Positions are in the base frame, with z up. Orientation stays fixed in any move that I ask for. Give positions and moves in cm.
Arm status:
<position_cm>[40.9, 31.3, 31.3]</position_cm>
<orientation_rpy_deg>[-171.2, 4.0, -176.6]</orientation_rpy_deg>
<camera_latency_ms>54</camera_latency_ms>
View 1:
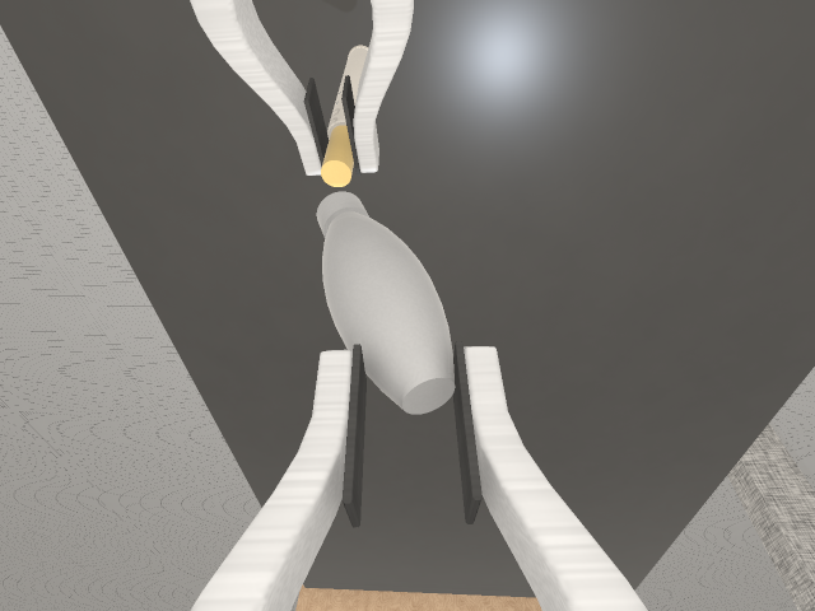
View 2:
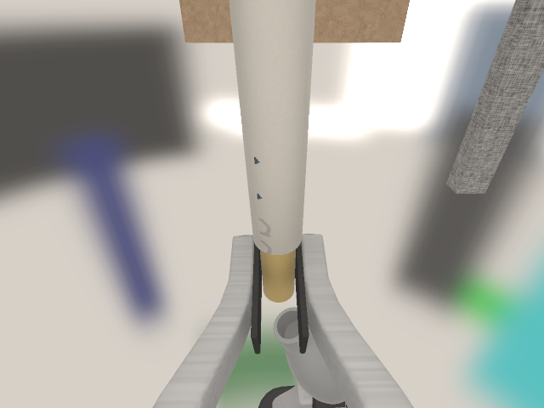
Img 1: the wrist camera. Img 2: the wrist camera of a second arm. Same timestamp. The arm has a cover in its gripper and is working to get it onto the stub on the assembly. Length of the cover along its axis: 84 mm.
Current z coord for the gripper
31.3
